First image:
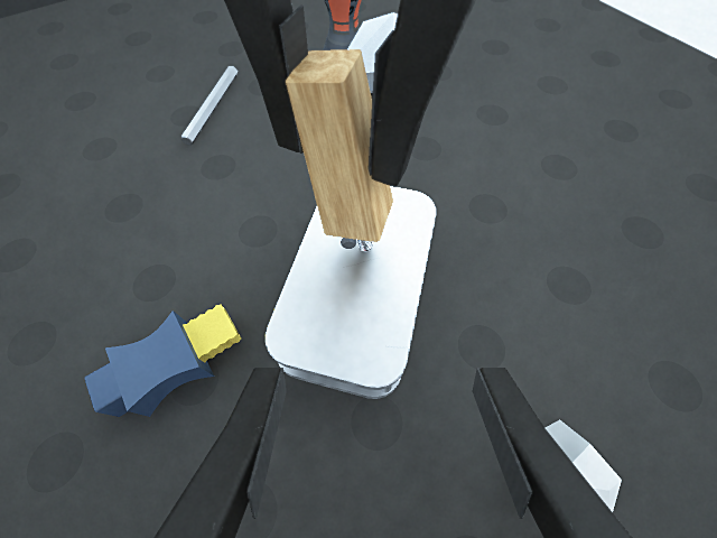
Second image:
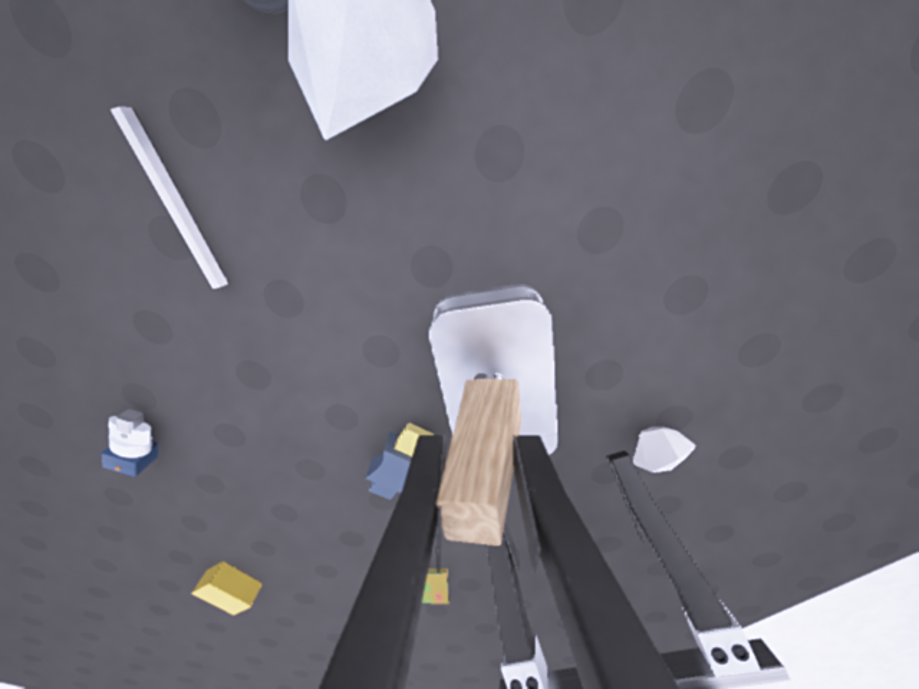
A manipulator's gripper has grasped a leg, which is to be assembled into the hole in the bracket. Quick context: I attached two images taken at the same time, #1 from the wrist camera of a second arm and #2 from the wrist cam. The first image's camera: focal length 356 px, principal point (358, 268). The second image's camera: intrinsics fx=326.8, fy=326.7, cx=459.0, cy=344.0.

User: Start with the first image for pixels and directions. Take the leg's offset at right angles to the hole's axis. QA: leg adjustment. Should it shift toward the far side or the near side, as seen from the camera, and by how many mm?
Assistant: Far side, 3 mm
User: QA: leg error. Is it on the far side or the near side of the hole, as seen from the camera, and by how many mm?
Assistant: Near side, 3 mm
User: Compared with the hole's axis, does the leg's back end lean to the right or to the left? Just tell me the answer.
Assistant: left
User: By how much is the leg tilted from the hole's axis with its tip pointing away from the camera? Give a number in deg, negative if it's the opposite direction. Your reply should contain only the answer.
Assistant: -6
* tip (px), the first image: (366, 246)
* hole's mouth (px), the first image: (348, 242)
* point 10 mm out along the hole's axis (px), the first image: (347, 228)
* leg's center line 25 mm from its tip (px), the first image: (356, 204)
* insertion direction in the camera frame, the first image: [0.01, 0.49, 0.87]
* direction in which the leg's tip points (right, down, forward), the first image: [0.16, 0.56, 0.81]
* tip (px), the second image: (498, 378)
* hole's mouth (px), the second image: (481, 379)
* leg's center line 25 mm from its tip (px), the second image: (491, 410)
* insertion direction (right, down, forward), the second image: [0.03, -0.46, 0.89]
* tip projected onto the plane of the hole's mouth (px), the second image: (498, 378)
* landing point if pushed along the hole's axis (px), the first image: (366, 247)
